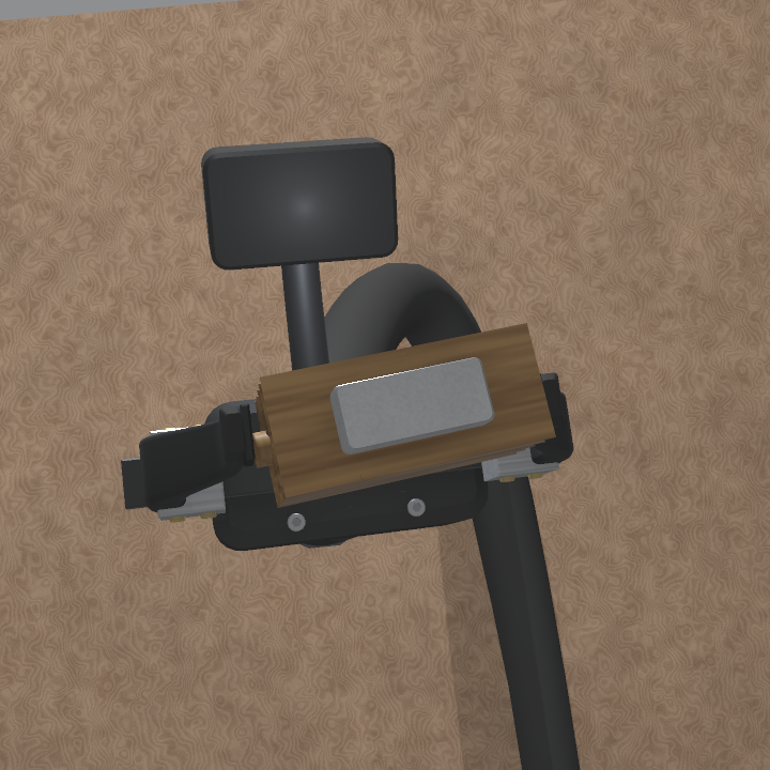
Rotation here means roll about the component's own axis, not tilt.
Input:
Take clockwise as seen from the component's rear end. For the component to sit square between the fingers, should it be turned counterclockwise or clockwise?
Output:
counterclockwise
